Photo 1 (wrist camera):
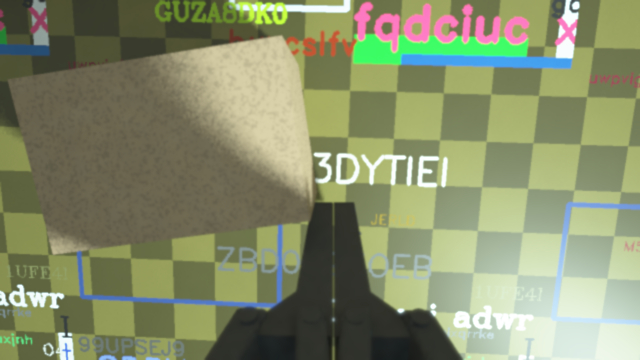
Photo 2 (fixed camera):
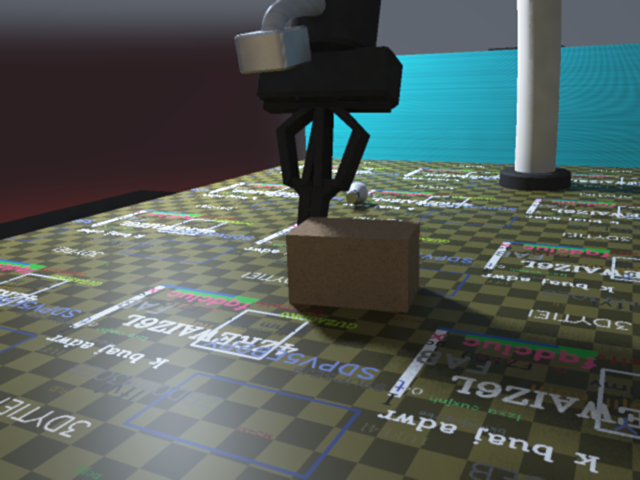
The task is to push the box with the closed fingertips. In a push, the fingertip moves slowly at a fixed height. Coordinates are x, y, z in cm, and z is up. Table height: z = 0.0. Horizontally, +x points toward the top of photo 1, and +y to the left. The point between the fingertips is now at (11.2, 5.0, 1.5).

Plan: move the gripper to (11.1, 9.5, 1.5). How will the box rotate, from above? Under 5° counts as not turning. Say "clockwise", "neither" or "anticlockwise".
neither
